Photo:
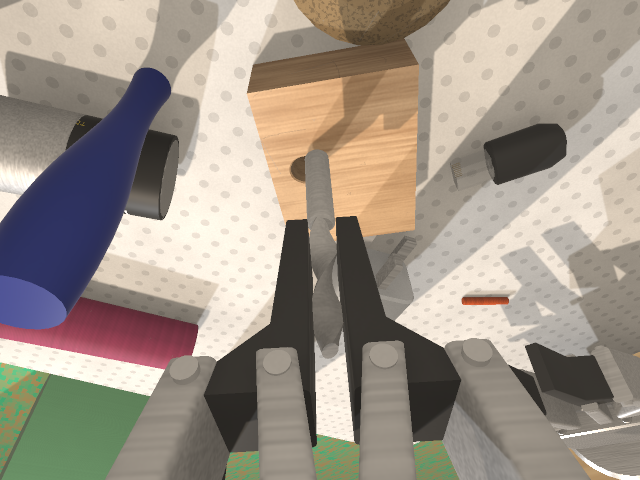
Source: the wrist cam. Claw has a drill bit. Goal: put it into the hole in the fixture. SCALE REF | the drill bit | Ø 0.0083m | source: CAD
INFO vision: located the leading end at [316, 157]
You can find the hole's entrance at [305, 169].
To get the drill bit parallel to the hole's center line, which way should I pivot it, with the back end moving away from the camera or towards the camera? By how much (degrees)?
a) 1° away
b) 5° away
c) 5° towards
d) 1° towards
c

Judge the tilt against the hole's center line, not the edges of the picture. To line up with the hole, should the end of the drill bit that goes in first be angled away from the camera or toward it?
away

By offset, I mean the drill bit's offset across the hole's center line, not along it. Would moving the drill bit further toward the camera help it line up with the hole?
No

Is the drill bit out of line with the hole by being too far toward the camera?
Yes

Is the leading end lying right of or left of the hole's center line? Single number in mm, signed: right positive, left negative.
3.9

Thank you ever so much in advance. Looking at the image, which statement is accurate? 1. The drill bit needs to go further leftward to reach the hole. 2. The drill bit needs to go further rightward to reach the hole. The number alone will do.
1

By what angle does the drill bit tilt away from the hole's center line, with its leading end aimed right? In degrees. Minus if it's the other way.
-1
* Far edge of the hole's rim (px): [306, 182]
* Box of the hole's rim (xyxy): [290, 156, 321, 182]
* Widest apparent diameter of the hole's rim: 30 px
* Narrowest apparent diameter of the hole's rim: 25 px
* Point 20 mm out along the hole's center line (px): [306, 205]
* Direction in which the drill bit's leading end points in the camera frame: [-0.05, -0.76, 0.65]
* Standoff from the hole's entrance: 2.4 mm
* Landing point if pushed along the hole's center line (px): [316, 154]
